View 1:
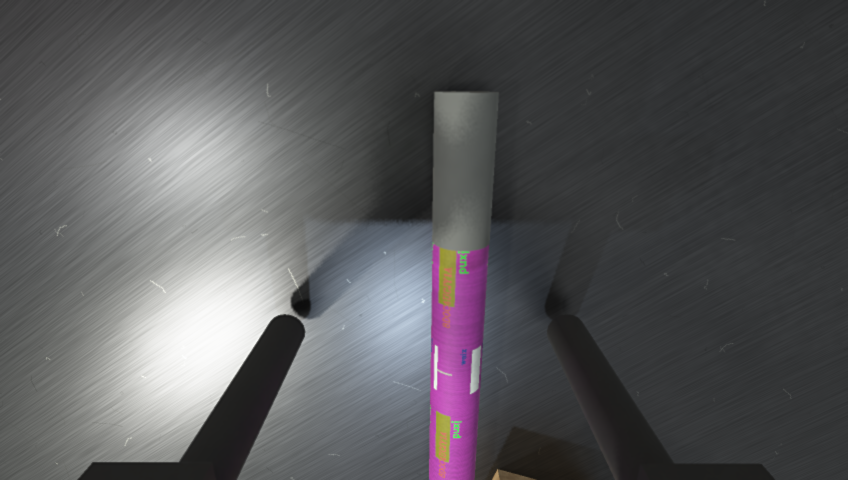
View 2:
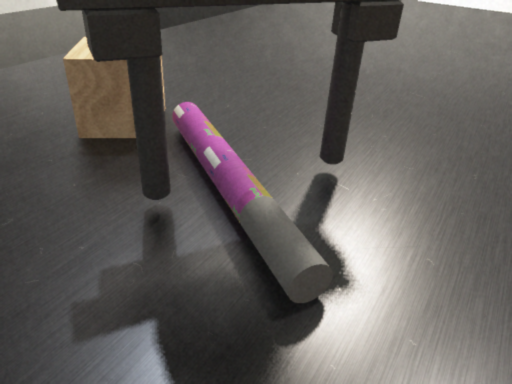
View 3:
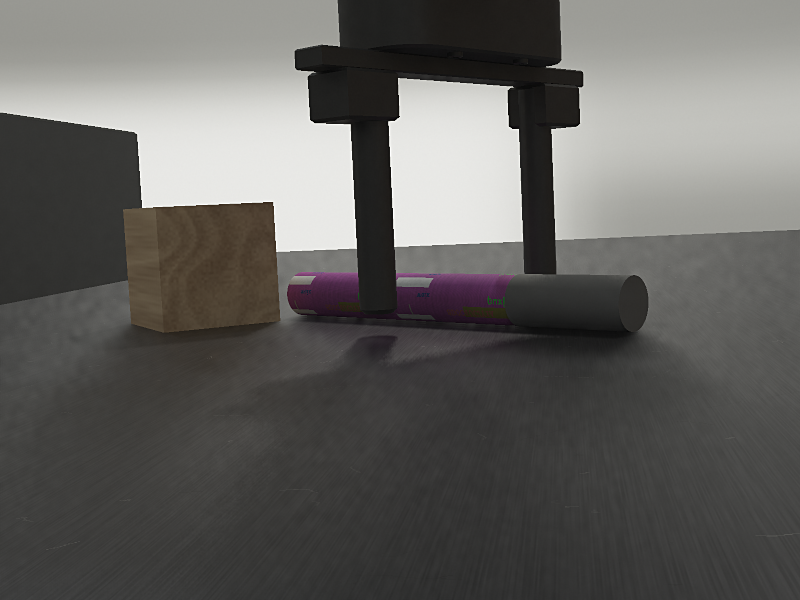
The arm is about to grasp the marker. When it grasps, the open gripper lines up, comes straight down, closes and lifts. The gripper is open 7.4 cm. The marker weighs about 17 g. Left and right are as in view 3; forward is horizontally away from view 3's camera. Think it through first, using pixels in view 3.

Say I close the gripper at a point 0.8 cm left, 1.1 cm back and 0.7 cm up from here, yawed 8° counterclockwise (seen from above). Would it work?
Open fingertips: (375, 293) and (499, 273)
Their height above the table: 1.3 cm
Way in: clear.
The fingers overlap it by 0.3 cm from their tips.
They meet a corner or a slope.
That's too steep for friction to hold.
Answer: No.
